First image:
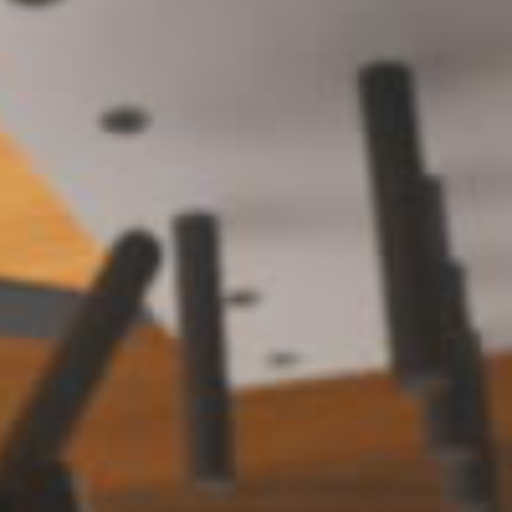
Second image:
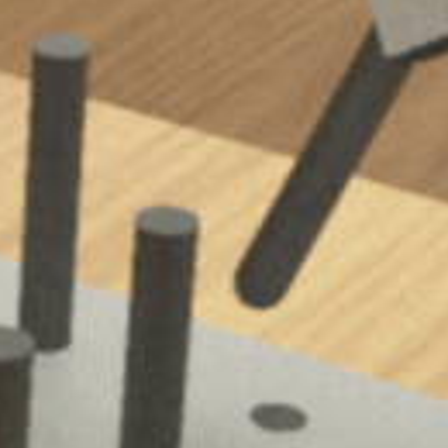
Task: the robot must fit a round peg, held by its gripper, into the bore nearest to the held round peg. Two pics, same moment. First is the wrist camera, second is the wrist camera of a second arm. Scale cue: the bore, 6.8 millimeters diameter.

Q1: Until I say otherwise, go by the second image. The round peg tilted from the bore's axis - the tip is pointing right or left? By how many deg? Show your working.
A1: Tip at (247, 306)
30 mm back along its center line: (377, 73)
If it were straight, that would be at (270, 60)
The difference has a component of 108.9 px right
At about 9.16 px/mm, that's 108.9 / 9.16 = 11.9 mm
Its back end leans asin(11.9 / 30) = 23° that way, so its tip points left
Final answer: Left, 23 deg
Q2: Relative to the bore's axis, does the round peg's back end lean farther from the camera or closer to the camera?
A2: Farther
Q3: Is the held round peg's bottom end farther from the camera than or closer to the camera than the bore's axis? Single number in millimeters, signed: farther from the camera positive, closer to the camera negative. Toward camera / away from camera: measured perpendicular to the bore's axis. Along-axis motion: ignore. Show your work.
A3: The second image: tip at (247, 306), bore at (278, 417)
The first image: tip at (148, 234), bore at (127, 121)
Let g be the gap along the axis, d the offset away from the second image's camera, and s the offset to the right in the second image
s ≈ -4.7 mm
In the second image it looks 12.0 mm out along the axis: 0.87 g + 0.5 d = 12.0
In the first image it looks 1.8 mm across the axis (right is positive): -0.76 d - 0.65 s = 1.8
Solving: g = 12.8 mm, d = 1.7 mm
Final answer: 1.7
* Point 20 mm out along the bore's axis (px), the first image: (135, 275)
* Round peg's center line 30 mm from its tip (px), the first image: (33, 443)
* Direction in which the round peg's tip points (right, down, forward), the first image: [0.48, -0.80, 0.35]
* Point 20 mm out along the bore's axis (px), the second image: (294, 260)
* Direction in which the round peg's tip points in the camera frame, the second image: [-0.48, 0.87, 0.12]
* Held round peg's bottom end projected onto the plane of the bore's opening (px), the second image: (237, 406)
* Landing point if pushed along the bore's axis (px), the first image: (142, 138)
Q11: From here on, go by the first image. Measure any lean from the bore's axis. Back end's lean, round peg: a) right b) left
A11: b
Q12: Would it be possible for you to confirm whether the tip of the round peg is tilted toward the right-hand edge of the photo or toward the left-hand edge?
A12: It is tilted toward the right-hand edge.
